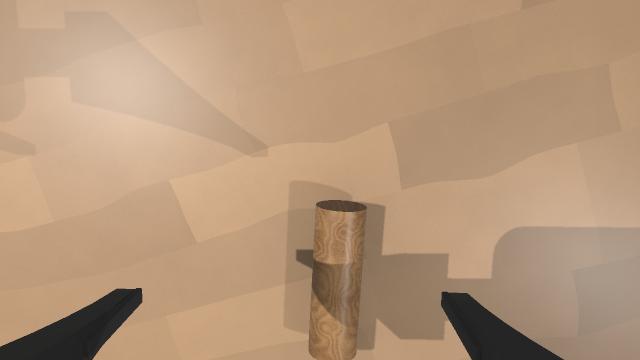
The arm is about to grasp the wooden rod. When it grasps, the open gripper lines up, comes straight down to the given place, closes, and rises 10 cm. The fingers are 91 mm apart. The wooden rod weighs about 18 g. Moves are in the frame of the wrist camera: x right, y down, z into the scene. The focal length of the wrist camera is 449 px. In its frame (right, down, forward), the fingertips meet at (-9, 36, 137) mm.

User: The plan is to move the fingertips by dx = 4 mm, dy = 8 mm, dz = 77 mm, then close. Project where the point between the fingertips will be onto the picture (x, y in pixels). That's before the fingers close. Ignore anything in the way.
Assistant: (310, 271)

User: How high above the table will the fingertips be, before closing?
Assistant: 8 mm

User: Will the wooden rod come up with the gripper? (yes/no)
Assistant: yes

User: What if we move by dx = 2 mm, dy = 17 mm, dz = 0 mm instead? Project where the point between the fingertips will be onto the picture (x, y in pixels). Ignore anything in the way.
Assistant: (296, 351)

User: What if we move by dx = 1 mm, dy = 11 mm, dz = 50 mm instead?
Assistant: (300, 292)

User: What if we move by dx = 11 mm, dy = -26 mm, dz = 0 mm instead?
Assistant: (329, 211)

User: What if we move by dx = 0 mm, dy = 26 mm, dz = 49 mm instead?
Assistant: (298, 328)

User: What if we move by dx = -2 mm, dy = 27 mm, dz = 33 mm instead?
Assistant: (290, 345)

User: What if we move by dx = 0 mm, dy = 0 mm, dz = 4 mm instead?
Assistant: (292, 292)
